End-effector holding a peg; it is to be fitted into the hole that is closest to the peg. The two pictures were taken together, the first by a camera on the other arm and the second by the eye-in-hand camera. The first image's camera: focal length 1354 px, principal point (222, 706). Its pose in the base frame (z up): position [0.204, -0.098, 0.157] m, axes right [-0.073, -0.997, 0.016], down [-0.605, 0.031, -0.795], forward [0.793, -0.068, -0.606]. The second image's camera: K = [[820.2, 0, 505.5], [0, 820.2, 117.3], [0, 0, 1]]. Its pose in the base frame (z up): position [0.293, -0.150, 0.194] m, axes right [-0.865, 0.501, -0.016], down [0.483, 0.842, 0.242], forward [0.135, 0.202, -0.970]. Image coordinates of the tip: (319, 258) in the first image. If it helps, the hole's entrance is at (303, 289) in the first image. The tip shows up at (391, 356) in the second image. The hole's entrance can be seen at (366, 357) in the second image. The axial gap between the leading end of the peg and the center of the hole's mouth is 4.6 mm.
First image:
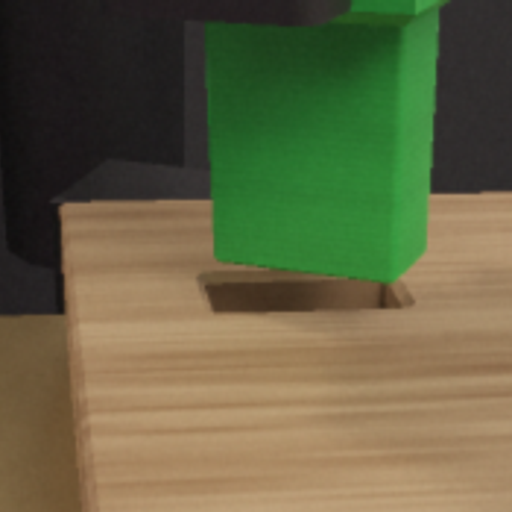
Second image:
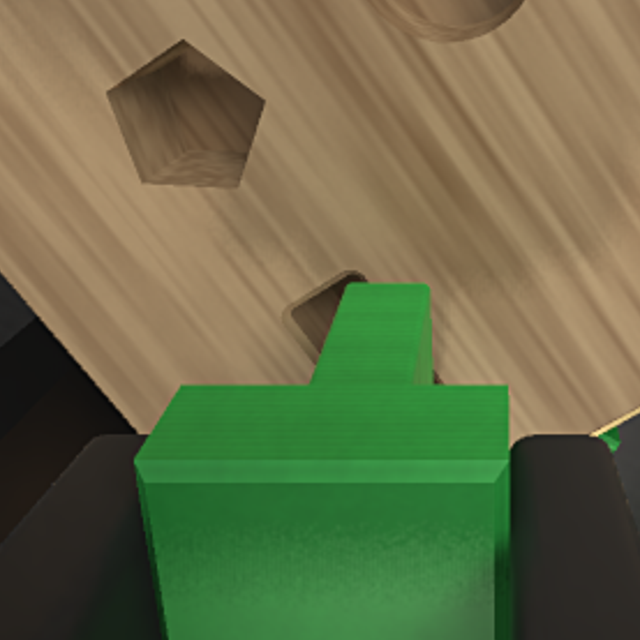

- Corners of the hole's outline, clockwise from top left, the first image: (203, 274), (386, 269), (408, 304), (215, 310)
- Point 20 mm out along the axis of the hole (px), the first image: (315, 66)
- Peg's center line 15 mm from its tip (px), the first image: (320, 83)
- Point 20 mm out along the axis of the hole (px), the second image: (327, 472)
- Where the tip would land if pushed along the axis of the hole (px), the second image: (397, 334)
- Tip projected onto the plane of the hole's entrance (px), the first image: (316, 307)
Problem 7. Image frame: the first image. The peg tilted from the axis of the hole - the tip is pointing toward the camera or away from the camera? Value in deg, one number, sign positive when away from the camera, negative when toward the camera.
-0.3
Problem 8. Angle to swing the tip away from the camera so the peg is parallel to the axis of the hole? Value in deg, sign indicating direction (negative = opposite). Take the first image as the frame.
0.3
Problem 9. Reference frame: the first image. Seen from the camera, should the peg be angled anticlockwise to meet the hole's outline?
Yes
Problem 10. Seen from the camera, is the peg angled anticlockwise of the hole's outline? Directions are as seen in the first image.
No
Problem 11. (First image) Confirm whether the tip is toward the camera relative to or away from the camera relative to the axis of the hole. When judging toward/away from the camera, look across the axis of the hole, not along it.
Toward
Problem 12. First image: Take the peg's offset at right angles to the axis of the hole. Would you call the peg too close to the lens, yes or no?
Yes
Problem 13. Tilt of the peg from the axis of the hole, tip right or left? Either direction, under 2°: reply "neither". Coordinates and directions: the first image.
Right
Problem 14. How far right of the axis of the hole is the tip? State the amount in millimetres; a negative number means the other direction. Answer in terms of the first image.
1
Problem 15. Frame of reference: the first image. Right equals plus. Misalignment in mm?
1 mm
